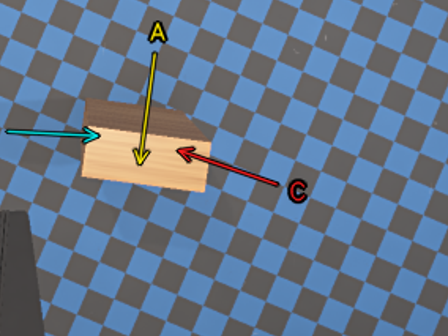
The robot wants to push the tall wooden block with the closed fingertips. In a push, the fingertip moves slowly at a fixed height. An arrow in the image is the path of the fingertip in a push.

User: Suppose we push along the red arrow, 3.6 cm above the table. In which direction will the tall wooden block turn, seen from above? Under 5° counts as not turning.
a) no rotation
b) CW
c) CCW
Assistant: a
